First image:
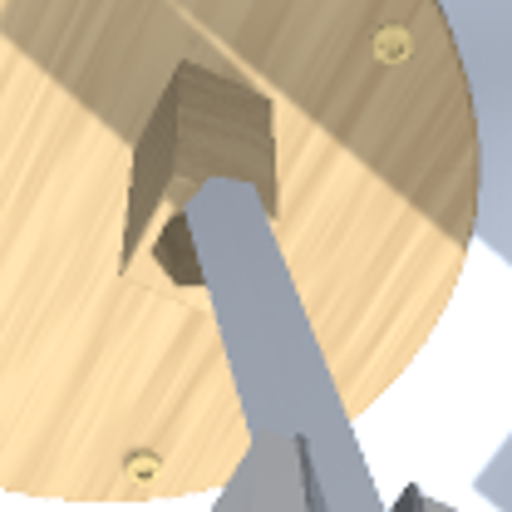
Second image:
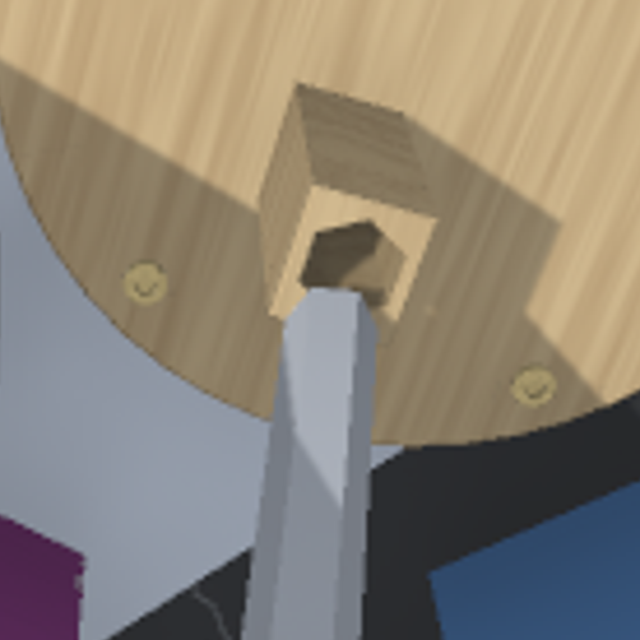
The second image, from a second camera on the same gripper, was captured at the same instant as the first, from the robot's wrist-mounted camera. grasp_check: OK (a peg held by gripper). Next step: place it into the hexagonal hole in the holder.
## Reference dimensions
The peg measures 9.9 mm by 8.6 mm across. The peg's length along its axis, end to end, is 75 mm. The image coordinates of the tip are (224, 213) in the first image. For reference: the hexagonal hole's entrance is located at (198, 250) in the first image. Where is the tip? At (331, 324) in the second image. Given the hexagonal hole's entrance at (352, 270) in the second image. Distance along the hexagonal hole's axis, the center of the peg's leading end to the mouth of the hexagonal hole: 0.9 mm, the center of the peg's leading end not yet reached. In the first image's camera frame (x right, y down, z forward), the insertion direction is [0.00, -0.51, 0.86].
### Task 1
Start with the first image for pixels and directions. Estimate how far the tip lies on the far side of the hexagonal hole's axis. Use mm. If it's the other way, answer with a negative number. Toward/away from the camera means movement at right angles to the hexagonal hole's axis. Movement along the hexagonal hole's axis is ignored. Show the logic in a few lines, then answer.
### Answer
The first image: tip at (224, 213), hexagonal hole at (198, 250)
The second image: tip at (331, 324), hexagonal hole at (352, 270)
Let g be the gap along the axis, d the offset away from the first image's camera, and s the offset to the right in the first image
s ≈ 3.0 mm
In the first image it looks -4.4 mm out along the axis: 0.48 g + 0.88 d - 0.01 s = -4.4
In the second image it looks 5.2 mm out along the axis: 0.4 g - 0.92 d - 0.07 s = 5.2
Solving: g = 0.9 mm, d = -5.5 mm
Final answer: -5.5
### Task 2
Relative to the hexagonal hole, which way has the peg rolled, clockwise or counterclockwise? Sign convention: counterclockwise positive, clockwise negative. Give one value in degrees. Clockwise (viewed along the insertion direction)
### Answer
-17
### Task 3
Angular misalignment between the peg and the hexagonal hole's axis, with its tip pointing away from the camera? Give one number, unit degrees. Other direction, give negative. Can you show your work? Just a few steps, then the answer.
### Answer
Tip at (224, 213)
50 mm back along its center line: (296, 423)
If it were straight, that would be at (223, 467)
The difference has a component of 40.7 px towards the camera
At about 9.08 px/mm, that's 40.7 / 9.08 = 4.5 mm
Its back end leans asin(4.5 / 50) = 5° that way, so its tip points away from the camera
Final answer: 5
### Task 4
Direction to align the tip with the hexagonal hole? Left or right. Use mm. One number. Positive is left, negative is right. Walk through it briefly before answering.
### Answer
Tip at (224, 213), hexagonal hole at (198, 250)
Gap along the axis ≈ 0.9 mm
Pushed straight in, it lands at (224, 209)
Its miss has a component of 25.4 px right
Scale that way ≈ 8.45 px/mm
Offset = 25.4 / 8.45 = 3.0 mm
Final answer: 3.0
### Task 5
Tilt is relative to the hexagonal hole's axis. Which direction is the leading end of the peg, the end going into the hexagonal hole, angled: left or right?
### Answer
left
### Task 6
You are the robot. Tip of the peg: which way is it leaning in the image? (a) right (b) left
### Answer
b
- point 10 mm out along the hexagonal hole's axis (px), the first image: (196, 292)
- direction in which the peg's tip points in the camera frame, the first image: [-0.13, -0.43, 0.89]
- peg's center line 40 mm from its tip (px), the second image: (308, 555)
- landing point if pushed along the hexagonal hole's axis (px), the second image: (330, 320)
